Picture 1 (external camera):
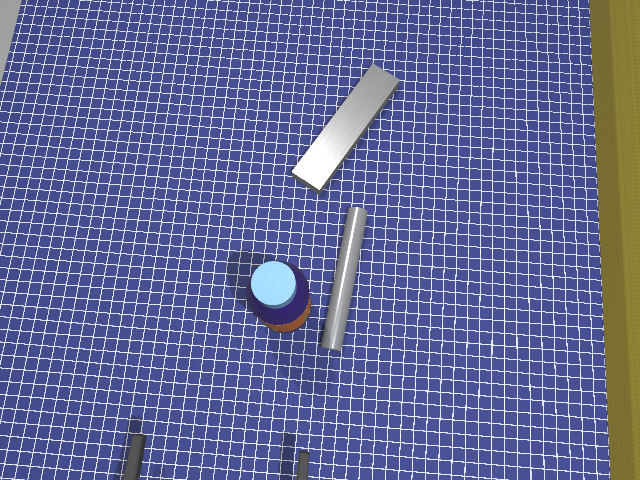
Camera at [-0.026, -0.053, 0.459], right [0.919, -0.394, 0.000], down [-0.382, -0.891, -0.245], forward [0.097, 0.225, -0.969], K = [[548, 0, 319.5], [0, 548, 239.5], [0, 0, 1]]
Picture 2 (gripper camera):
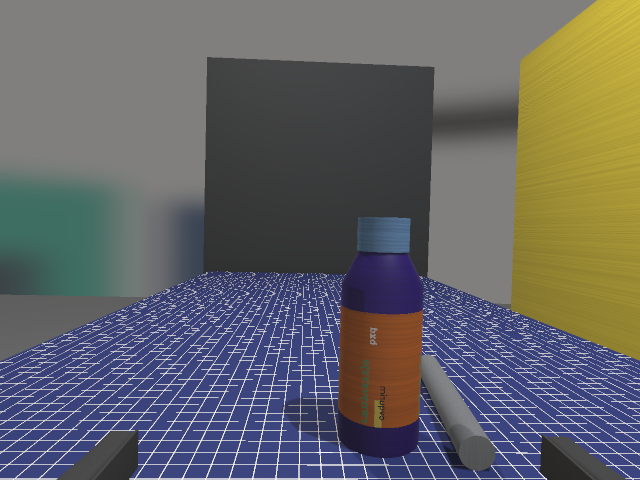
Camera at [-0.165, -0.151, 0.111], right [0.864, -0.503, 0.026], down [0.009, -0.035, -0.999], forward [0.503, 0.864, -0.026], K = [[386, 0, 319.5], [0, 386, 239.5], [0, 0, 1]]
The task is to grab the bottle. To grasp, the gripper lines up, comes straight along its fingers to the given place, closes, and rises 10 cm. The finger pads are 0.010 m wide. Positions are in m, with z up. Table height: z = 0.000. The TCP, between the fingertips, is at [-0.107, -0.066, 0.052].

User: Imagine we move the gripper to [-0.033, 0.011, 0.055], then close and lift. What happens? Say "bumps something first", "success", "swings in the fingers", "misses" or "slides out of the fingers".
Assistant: success

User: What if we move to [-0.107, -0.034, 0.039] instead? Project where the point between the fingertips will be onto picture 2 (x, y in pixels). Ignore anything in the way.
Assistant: [289, 441]

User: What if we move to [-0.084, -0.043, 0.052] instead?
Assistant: [360, 399]

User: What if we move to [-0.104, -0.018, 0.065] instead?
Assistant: [277, 350]
